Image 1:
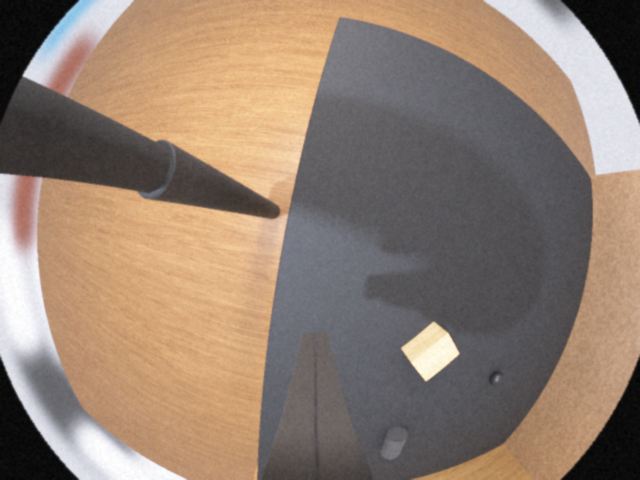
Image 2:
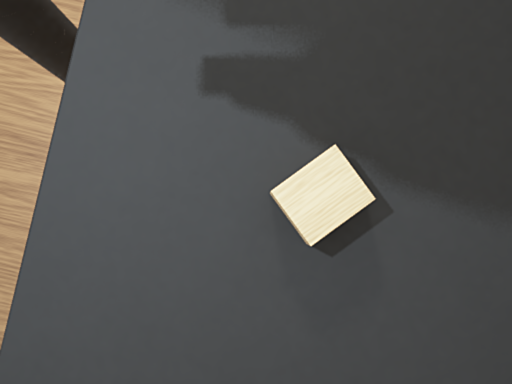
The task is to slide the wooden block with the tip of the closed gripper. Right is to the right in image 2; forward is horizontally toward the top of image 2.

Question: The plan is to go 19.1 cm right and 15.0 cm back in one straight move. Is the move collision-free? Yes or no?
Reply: Yes
